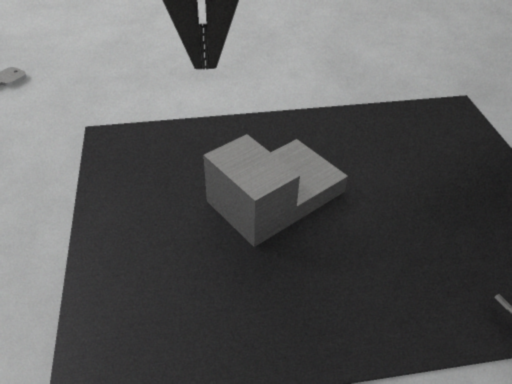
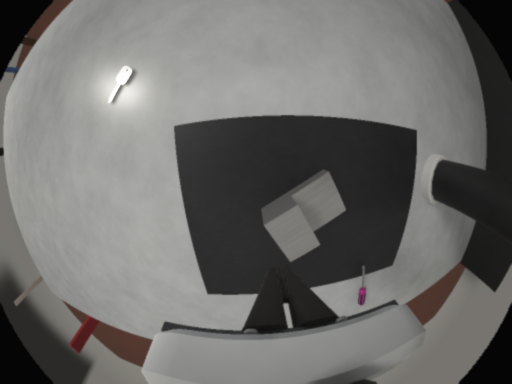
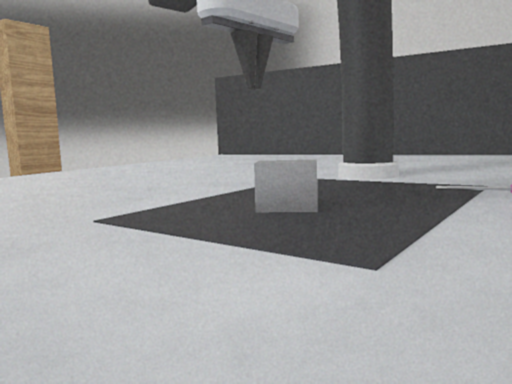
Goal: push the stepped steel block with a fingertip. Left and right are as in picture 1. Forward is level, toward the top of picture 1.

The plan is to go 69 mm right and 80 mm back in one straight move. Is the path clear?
Yes.
